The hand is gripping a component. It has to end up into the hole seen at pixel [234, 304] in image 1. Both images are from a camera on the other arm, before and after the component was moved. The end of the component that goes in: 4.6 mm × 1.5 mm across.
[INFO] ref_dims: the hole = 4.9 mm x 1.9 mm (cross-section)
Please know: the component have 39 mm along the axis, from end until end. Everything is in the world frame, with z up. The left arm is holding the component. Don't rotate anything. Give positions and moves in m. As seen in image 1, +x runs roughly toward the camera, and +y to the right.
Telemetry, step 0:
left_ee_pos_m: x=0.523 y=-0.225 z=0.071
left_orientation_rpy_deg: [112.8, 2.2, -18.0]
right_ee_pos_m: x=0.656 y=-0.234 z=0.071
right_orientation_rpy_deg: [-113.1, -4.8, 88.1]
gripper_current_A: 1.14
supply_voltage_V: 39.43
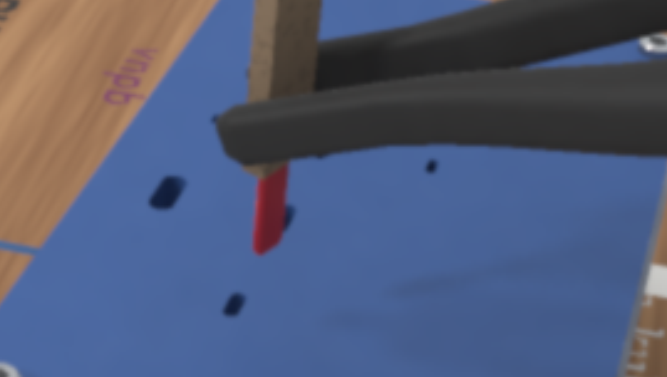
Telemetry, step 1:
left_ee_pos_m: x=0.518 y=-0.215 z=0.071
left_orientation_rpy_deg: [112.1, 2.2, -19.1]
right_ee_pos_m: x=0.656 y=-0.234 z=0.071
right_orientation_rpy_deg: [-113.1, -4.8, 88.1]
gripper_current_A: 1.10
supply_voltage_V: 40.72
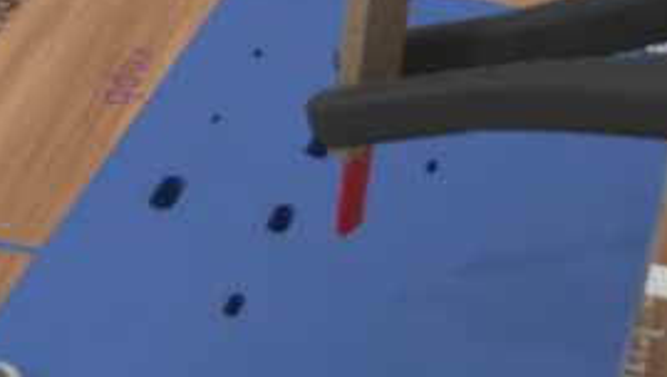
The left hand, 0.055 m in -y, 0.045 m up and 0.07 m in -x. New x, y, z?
x=0.448 y=-0.270 z=0.116
